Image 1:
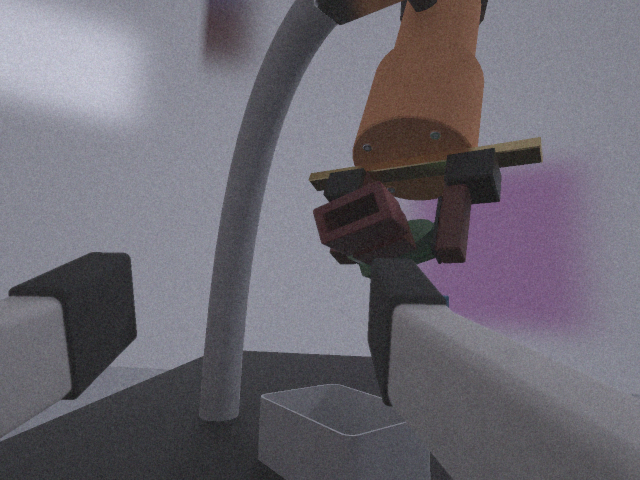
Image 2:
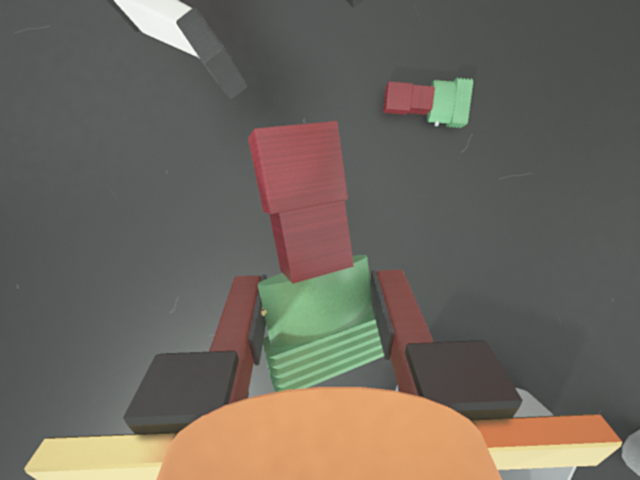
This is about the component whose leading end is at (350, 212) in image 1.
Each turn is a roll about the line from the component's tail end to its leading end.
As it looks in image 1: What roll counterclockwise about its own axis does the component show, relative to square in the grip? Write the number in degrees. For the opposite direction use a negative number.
+20
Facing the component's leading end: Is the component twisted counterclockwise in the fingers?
Yes
